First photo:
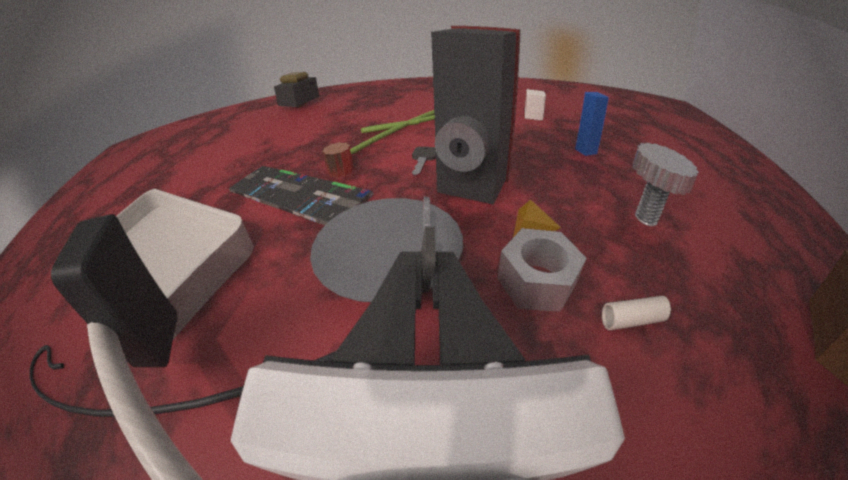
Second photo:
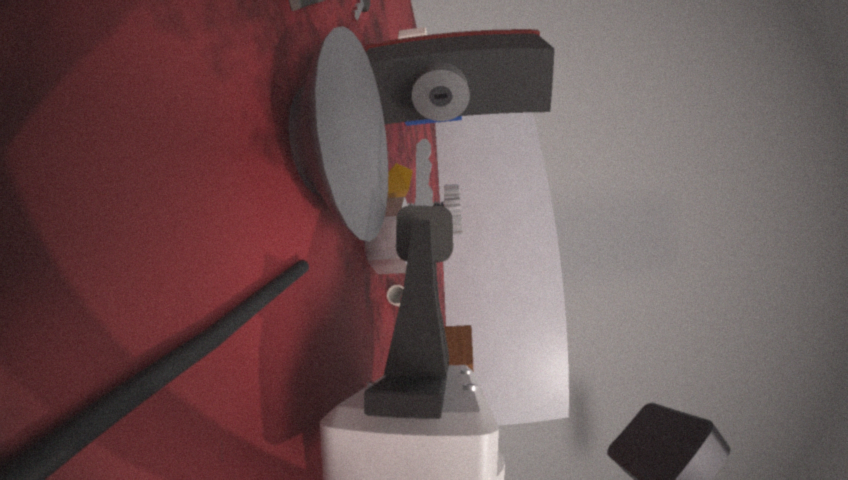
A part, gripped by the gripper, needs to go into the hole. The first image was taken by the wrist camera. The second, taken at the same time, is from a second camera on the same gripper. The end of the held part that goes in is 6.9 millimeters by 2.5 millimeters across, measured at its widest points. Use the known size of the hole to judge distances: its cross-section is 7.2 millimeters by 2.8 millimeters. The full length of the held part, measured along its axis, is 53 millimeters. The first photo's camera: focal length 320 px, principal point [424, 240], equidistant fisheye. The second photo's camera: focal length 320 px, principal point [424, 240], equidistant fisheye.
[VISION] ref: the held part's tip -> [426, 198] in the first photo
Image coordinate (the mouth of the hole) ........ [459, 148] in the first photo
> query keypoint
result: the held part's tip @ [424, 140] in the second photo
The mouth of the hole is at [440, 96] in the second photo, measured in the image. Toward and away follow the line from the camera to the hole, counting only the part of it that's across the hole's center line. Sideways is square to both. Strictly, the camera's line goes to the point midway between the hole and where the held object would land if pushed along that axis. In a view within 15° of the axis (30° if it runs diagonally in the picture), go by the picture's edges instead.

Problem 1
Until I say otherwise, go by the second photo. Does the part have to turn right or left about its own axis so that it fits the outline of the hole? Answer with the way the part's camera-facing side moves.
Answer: left
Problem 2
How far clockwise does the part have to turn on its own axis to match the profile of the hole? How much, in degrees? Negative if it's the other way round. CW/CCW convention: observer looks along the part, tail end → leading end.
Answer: -10
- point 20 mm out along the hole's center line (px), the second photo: [441, 112]
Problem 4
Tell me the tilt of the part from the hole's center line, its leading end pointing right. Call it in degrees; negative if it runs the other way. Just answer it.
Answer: -1
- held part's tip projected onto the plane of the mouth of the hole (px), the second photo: [426, 97]
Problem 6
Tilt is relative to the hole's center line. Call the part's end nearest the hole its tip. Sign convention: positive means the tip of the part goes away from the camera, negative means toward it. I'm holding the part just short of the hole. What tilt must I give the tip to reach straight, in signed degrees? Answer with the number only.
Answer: 25
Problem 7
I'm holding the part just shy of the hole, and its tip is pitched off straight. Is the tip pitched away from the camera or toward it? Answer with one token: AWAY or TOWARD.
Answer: TOWARD
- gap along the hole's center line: 46.7 mm
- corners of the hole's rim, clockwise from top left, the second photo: [433, 94], [447, 93], [447, 97], [434, 99]
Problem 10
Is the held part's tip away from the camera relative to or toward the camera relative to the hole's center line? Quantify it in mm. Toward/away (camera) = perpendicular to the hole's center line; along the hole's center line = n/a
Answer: away, 0.8 mm
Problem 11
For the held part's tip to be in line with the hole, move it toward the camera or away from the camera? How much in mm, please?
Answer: toward, 0.8 mm
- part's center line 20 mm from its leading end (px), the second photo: [424, 181]
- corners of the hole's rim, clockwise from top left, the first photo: [456, 142], [461, 142], [461, 153], [456, 153]
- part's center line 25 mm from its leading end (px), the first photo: [426, 231]
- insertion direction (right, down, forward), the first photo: [0.43, -0.61, 0.67]
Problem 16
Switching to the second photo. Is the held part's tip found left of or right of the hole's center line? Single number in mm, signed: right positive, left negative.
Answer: -7.7
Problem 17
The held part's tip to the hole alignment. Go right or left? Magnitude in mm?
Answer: right, 7.7 mm
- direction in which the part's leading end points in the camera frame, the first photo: [0.00, -0.68, 0.73]
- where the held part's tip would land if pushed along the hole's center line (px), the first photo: [458, 159]
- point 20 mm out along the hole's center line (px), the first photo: [446, 161]
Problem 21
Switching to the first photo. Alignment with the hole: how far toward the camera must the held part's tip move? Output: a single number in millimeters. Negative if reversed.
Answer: 6.5
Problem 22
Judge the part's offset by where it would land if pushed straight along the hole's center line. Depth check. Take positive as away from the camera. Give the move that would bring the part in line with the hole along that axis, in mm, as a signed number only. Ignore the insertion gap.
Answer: -6.5
